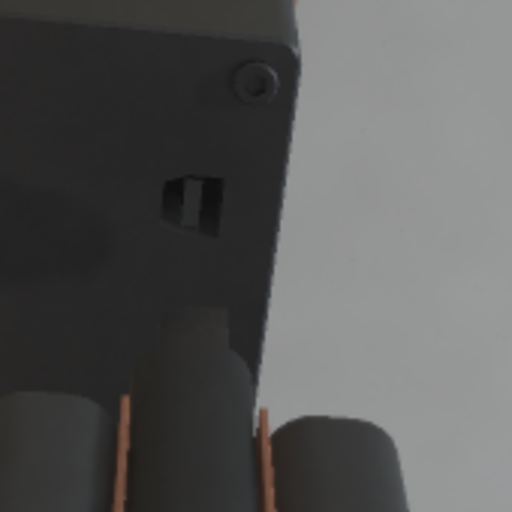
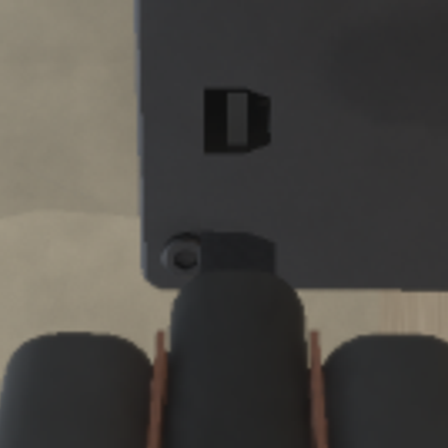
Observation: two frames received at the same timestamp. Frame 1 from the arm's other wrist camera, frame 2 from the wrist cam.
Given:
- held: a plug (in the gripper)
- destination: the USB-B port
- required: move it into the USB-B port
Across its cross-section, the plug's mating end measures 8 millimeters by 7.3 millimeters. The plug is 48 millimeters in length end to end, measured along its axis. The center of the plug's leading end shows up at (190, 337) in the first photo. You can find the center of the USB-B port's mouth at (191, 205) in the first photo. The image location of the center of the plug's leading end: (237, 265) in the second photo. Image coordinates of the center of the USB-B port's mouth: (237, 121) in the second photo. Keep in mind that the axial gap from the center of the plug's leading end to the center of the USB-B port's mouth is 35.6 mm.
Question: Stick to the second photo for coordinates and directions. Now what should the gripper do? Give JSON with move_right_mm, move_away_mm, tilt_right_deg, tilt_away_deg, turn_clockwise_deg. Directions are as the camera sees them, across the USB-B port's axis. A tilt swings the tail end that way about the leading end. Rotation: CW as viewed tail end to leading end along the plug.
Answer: {"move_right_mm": 0.0, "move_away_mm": 0.1, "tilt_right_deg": 0, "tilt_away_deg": 0, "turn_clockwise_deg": 0}
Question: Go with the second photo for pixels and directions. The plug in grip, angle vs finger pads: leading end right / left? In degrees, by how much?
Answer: 0°
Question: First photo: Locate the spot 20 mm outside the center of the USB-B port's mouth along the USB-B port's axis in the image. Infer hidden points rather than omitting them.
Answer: (191, 274)
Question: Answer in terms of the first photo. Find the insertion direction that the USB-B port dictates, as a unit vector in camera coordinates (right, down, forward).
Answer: [0.00, -0.53, 0.85]
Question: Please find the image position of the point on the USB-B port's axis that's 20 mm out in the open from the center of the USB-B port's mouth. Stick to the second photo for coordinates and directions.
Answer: (237, 197)
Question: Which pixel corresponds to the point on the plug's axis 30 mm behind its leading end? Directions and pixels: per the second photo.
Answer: (237, 429)
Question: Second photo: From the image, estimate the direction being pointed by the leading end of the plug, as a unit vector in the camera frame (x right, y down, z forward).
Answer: [0.00, -0.53, 0.85]
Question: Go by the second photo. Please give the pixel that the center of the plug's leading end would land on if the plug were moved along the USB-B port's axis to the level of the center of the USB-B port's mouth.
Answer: (237, 120)
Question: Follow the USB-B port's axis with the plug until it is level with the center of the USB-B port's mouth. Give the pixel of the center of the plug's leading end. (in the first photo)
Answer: (191, 206)
